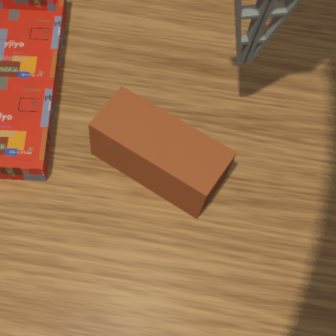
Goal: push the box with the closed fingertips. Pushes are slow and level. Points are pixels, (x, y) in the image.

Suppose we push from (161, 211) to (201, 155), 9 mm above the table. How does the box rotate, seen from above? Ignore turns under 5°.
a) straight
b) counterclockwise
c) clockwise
b
